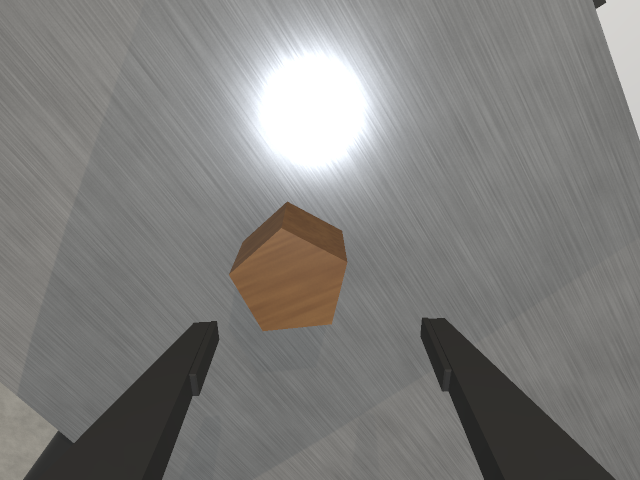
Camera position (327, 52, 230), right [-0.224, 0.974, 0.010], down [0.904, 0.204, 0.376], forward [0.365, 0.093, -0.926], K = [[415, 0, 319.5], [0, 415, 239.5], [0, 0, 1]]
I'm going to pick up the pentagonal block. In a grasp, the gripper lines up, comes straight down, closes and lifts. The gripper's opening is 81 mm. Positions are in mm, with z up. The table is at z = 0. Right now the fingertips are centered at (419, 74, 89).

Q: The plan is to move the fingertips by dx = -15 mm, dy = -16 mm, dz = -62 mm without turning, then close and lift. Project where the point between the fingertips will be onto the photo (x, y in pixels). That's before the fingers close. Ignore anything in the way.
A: (295, 231)

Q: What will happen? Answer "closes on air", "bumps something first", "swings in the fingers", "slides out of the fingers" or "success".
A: slides out of the fingers
